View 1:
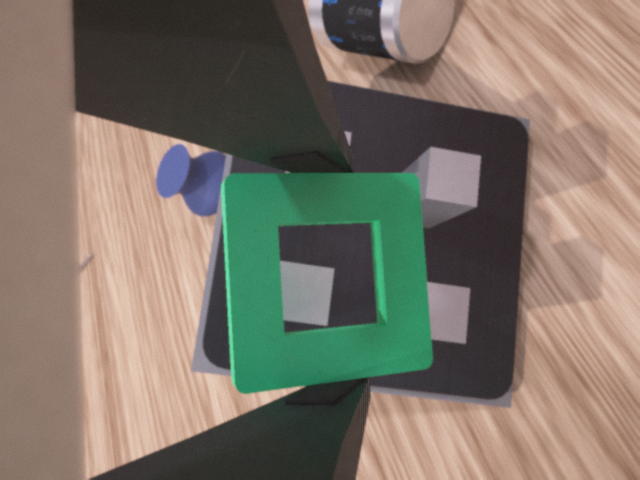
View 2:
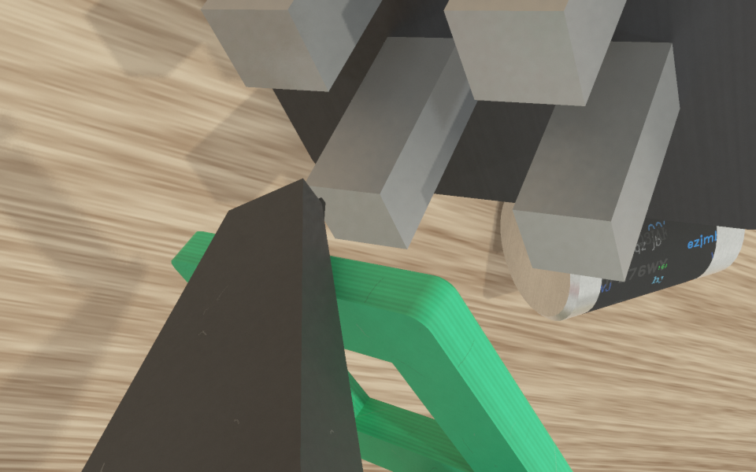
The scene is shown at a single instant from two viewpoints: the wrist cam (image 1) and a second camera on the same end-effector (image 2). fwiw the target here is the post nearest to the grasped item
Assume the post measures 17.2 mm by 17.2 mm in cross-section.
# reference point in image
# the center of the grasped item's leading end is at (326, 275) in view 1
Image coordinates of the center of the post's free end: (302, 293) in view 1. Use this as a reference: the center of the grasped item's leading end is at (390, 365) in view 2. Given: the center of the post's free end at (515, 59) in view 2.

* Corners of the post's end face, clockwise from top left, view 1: (278, 260), (334, 268), (327, 325), (269, 318)
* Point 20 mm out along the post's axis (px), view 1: (311, 290)
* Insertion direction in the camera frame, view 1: [-0.15, 0.14, 0.98]
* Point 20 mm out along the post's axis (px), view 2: (466, 165)
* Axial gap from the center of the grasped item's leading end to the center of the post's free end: 49.2 mm
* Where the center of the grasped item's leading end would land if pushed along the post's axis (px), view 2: (524, 67)
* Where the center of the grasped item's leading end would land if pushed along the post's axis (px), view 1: (300, 287)
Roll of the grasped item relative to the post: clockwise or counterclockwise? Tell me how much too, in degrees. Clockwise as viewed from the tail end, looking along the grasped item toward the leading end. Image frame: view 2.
12.1 degrees counterclockwise
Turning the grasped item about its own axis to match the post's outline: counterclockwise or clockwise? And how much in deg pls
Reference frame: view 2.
12.1 degrees clockwise
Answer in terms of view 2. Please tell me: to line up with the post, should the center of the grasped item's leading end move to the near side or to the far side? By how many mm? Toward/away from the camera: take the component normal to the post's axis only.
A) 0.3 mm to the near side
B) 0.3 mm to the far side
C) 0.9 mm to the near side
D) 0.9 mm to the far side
C
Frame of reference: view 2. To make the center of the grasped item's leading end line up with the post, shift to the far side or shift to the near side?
Near side
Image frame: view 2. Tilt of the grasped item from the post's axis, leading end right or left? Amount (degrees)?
9.6 degrees right
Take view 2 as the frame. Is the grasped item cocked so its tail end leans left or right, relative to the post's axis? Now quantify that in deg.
9.6 degrees left
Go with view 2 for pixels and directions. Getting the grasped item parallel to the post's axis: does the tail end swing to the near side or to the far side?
Near side
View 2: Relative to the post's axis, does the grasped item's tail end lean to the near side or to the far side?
Far side
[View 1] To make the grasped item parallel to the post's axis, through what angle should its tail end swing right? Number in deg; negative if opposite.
-9.3
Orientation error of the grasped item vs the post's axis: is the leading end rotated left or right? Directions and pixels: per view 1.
Left
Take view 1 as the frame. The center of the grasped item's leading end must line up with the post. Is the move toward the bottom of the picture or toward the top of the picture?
Down
